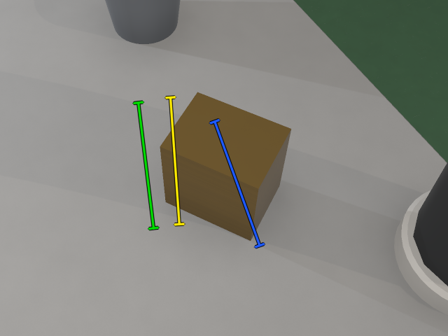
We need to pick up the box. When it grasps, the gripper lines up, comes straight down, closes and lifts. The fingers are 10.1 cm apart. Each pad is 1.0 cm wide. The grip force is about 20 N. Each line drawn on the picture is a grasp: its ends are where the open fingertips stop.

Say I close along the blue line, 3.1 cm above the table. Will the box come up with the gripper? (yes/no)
yes
